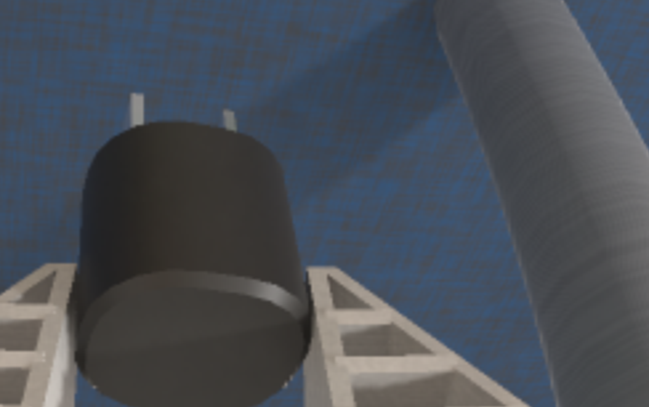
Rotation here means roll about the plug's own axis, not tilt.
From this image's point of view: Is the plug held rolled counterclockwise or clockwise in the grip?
Clockwise
